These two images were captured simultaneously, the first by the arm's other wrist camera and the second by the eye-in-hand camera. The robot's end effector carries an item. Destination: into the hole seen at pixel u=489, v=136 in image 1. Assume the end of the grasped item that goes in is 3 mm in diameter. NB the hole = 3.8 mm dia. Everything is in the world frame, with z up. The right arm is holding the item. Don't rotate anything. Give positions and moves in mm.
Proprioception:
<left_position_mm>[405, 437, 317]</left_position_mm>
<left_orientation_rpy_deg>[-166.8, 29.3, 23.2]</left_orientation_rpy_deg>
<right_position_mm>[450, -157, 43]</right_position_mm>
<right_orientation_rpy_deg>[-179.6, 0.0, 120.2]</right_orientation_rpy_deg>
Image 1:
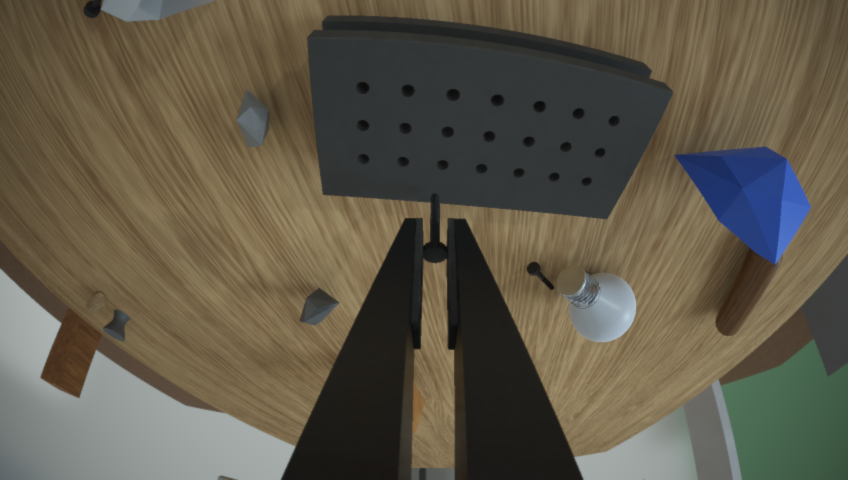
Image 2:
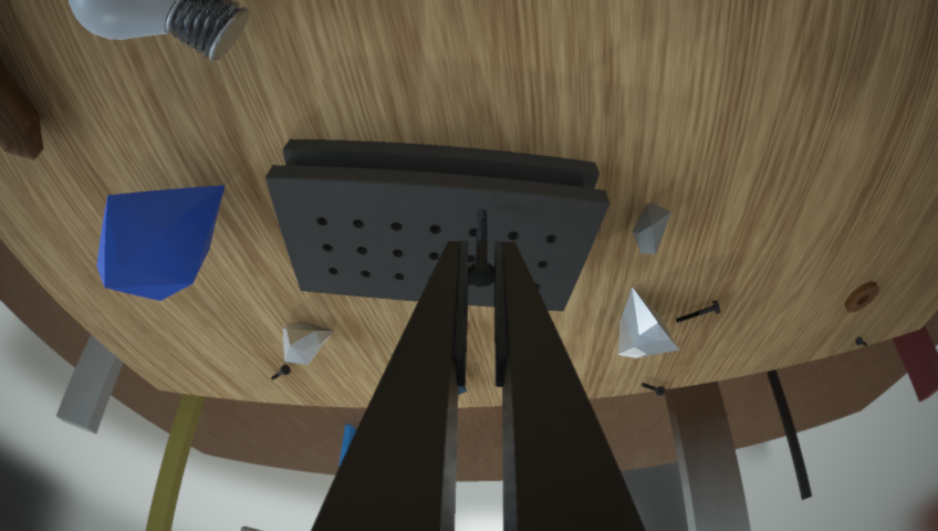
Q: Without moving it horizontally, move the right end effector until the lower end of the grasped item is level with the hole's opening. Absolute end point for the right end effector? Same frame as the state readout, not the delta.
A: [450, -157, 40]
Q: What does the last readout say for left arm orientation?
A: [-166.8, 29.3, 23.2]
